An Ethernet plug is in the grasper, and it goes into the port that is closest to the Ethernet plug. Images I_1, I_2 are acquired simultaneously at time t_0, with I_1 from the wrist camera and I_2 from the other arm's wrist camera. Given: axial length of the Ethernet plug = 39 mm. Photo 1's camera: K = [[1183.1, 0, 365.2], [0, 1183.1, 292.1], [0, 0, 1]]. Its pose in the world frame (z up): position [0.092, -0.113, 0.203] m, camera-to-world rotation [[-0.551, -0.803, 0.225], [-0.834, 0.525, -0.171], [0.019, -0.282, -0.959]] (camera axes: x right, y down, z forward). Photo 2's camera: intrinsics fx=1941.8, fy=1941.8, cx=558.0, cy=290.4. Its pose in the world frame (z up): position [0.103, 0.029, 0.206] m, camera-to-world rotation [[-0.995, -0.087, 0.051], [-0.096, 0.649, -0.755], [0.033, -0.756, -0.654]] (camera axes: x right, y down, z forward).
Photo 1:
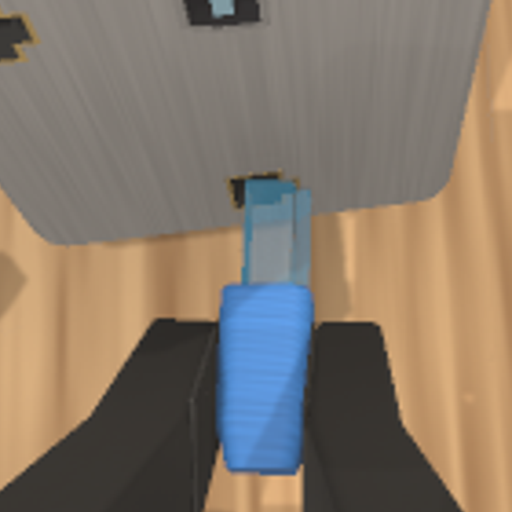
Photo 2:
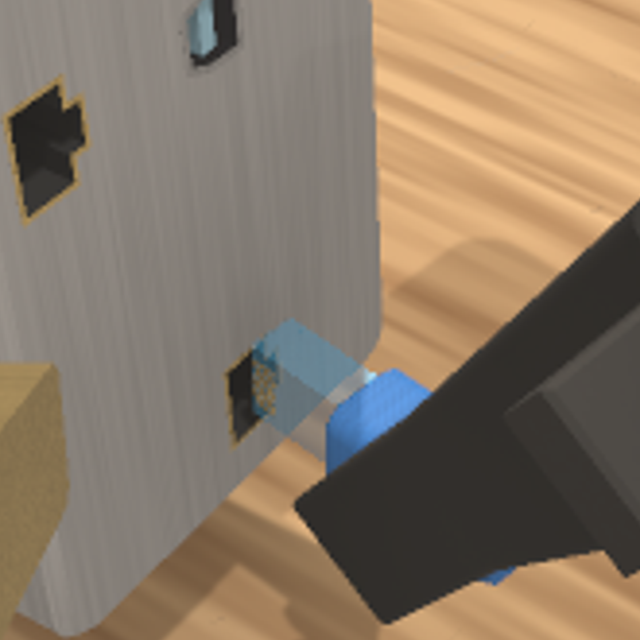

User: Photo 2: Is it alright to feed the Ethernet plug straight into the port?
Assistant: No. Tilt the Ethernet plug's tail end 9° toward the top of the picture and 3° away from the viewer, pivoting on its tip. Move the Ethernet plug 4.2 mm toward the bottom of the picture and 1.6 mm away from the viewer. Then push it straight in.
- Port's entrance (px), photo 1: (256, 191)
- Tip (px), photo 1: (272, 192)
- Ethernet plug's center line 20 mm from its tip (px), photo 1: (267, 330)
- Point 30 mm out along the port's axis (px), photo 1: (281, 391)
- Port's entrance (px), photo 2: (248, 392)
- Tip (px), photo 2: (271, 364)
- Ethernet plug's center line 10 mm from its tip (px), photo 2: (330, 406)
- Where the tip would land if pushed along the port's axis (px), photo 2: (257, 358)
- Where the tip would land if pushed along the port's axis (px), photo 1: (270, 179)
